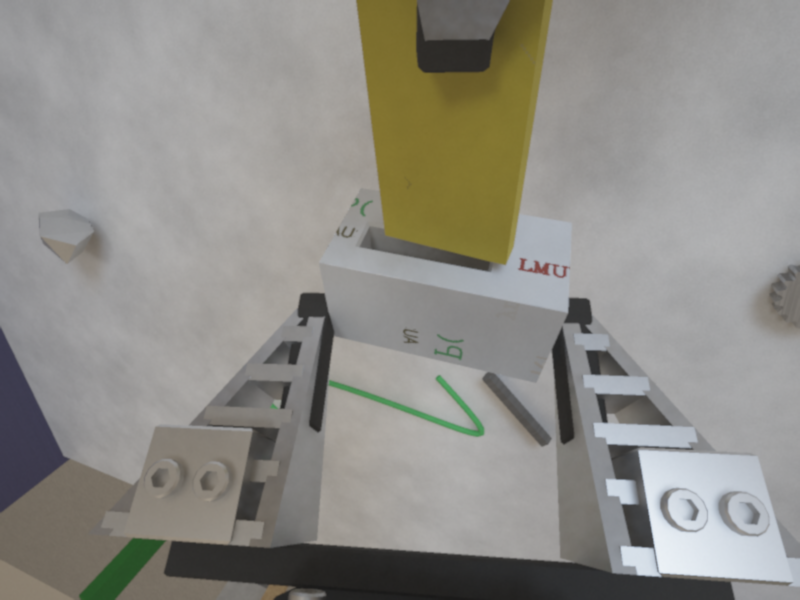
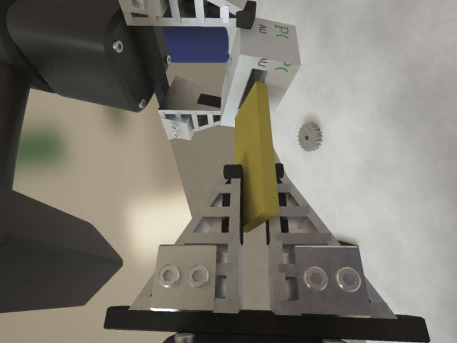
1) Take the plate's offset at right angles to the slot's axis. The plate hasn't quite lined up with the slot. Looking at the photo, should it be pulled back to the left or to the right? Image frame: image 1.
It should be pulled back to the left.
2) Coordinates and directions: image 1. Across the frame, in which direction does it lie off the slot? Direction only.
right
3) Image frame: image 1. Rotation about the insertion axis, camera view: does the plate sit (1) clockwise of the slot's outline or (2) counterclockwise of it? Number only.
1
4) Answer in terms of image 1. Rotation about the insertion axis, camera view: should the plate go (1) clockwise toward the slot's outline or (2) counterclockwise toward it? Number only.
2
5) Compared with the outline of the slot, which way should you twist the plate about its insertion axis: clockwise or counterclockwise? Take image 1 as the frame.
Twist it counterclockwise.
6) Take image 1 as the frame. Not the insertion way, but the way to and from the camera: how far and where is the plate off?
1 mm too close to the camera
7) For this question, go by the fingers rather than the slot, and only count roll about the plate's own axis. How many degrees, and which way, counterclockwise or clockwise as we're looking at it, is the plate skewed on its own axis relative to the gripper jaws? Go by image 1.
26 degrees clockwise
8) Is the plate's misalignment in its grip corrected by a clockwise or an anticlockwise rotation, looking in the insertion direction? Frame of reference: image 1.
Anticlockwise
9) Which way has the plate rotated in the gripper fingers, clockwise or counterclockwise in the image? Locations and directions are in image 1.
Clockwise
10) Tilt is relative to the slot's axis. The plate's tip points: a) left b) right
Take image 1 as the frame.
b
